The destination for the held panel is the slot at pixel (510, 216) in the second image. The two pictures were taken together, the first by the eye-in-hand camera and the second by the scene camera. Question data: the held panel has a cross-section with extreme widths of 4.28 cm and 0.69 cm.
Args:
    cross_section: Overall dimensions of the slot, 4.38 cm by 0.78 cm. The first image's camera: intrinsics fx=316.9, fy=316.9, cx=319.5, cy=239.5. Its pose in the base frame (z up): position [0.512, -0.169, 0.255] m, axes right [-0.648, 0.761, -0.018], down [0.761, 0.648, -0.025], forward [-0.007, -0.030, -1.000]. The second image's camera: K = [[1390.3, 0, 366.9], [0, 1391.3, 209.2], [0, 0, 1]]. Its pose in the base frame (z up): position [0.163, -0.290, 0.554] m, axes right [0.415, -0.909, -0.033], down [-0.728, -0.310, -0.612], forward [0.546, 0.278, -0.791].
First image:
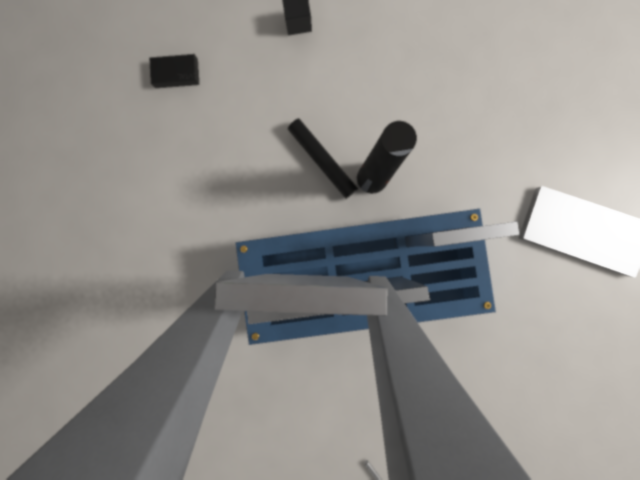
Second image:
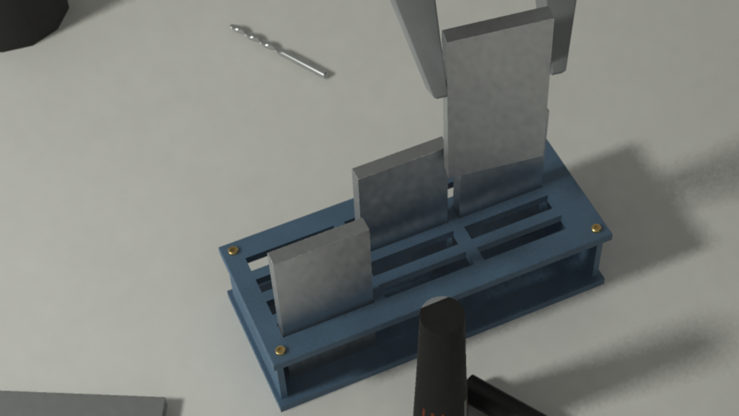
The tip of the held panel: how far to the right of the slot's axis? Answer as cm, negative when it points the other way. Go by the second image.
-0.91
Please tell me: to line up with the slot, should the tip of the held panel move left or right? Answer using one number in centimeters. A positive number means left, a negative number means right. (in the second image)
-0.91
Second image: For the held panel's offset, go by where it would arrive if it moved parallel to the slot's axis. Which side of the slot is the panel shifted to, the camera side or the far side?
The camera side, 5.2 mm.
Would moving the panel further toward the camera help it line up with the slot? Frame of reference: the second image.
No
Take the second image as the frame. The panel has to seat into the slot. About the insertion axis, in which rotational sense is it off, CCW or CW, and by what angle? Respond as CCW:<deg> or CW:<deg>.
CW:10
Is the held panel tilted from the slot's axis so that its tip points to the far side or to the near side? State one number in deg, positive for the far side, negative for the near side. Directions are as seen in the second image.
+4
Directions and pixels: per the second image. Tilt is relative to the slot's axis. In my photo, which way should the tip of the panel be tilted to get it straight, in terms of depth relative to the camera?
Toward the camera
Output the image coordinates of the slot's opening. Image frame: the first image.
[295, 276]
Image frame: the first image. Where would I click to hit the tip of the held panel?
[307, 281]
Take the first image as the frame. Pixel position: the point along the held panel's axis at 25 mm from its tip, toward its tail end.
[306, 284]
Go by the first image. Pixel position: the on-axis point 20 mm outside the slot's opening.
[292, 279]
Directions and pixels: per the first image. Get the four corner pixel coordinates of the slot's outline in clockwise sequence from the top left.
[263, 275], [327, 266], [328, 277], [264, 286]
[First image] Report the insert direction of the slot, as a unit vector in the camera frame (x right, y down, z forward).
[0.02, 0.02, 1.00]
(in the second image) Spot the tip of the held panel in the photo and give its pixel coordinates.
[493, 161]
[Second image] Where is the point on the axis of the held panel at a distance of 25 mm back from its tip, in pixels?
[494, 126]
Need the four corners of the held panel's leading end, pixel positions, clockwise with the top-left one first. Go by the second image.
[444, 166], [538, 143], [543, 156], [448, 178]
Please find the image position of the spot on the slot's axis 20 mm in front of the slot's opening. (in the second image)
[512, 189]
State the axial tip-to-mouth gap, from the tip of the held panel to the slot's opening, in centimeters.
4.57
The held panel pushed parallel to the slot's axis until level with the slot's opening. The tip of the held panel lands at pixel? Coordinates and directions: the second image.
[489, 224]
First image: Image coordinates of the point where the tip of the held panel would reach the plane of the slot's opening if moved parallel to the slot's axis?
[311, 274]
